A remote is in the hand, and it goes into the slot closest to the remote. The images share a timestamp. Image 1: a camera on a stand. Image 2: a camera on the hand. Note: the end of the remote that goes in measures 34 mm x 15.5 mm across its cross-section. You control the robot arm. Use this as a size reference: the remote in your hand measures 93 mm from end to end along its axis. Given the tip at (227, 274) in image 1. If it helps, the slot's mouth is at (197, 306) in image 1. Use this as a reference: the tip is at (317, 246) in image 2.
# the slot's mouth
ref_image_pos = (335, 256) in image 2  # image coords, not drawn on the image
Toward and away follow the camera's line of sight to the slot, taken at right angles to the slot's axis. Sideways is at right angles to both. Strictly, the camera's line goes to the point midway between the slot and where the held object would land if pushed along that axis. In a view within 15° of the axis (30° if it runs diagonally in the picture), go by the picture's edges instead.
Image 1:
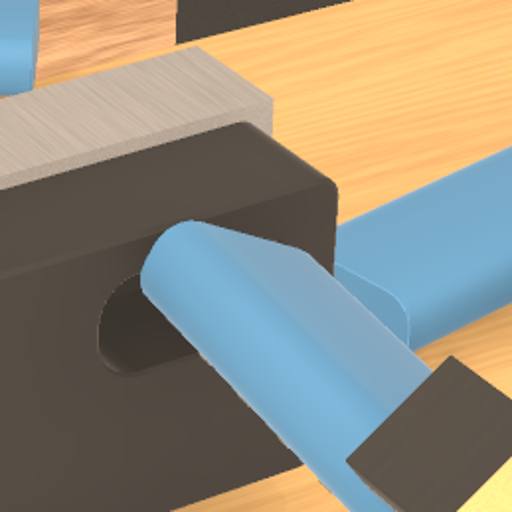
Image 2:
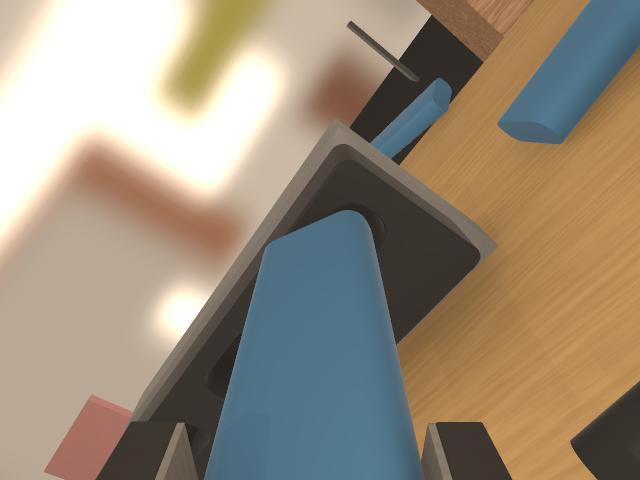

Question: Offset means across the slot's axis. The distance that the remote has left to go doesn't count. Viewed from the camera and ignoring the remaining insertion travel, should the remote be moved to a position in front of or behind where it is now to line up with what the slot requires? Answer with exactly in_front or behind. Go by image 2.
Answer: behind
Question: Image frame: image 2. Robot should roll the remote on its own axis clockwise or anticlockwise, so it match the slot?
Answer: anticlockwise
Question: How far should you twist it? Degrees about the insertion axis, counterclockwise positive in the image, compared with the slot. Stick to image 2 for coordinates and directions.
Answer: +27.7
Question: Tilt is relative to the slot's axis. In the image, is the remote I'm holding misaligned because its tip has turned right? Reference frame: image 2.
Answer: Yes
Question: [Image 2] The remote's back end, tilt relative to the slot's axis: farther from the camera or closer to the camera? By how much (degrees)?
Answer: 4.8° farther
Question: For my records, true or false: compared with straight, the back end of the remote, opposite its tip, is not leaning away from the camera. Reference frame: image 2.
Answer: False
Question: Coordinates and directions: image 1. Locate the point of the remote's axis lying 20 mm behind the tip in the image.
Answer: (290, 337)
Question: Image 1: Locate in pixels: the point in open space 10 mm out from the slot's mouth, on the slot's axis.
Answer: (231, 334)
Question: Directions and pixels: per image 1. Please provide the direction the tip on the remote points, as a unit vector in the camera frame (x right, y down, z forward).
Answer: [-0.36, -0.44, 0.82]
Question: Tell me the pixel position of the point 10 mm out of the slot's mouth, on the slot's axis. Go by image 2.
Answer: (337, 271)
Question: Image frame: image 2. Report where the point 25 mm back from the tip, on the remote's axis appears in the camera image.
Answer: (315, 299)
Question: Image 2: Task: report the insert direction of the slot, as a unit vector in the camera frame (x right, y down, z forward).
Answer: [-0.02, -0.43, 0.90]
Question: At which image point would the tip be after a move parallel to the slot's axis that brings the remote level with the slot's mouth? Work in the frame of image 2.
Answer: (316, 238)
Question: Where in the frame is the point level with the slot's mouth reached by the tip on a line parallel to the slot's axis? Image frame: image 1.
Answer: (208, 259)
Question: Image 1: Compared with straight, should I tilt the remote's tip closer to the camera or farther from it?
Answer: Closer to the camera.
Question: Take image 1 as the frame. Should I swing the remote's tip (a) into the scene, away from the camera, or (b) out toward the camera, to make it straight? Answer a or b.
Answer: b
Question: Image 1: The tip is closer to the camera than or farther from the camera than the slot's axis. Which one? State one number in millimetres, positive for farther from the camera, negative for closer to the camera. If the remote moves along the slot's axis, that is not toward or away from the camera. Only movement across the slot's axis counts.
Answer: -5.0
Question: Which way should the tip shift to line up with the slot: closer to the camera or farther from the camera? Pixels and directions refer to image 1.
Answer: farther
